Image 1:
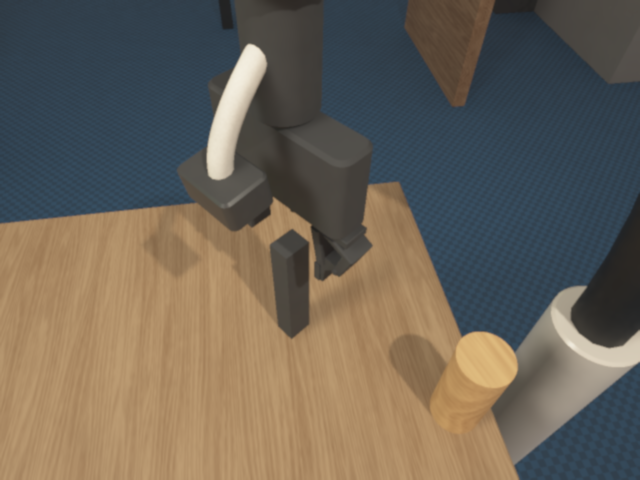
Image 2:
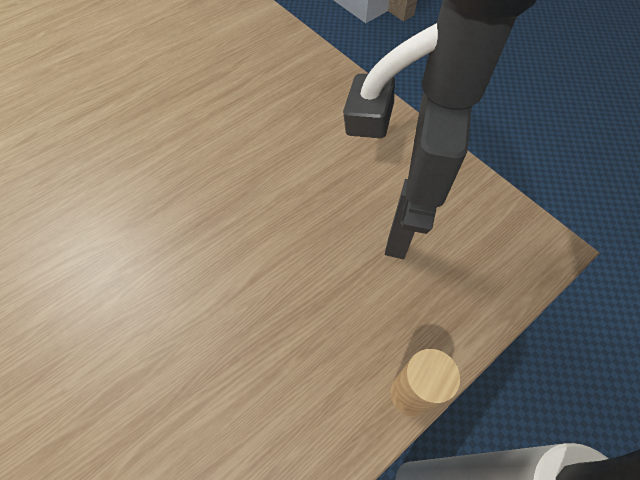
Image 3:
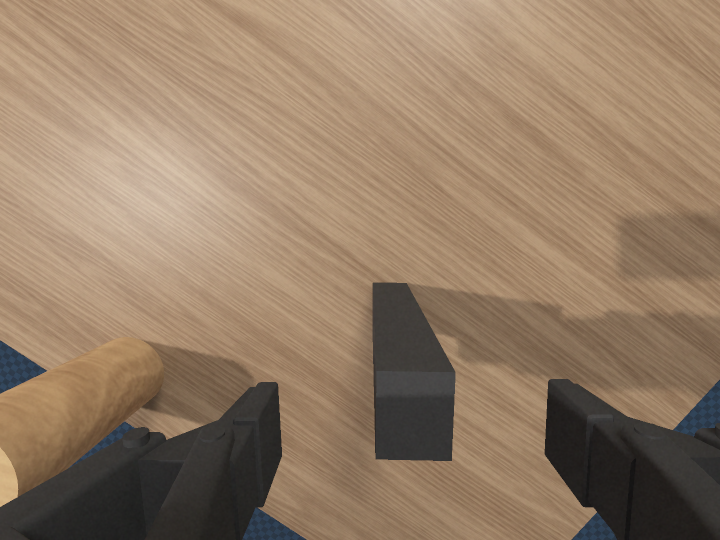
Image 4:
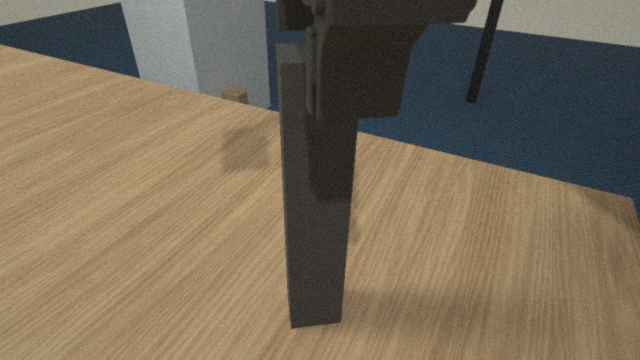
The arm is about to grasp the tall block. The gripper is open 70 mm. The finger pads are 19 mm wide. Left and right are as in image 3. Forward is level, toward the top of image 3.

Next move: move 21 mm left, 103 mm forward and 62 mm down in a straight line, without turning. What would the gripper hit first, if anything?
Nothing
